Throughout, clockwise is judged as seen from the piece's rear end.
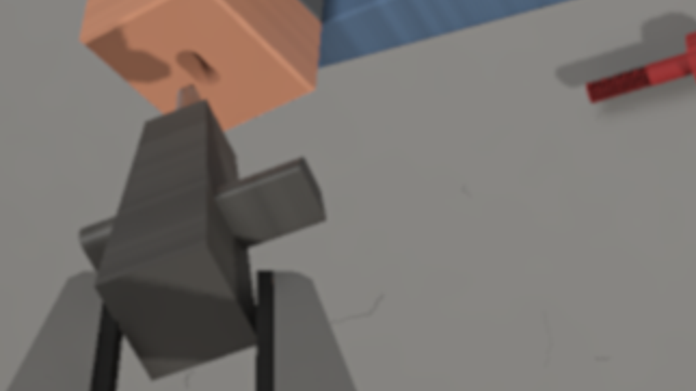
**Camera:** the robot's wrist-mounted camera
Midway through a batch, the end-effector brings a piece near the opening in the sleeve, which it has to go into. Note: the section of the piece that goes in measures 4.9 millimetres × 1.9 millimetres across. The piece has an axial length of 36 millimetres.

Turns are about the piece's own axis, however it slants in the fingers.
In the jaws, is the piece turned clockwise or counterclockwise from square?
counterclockwise
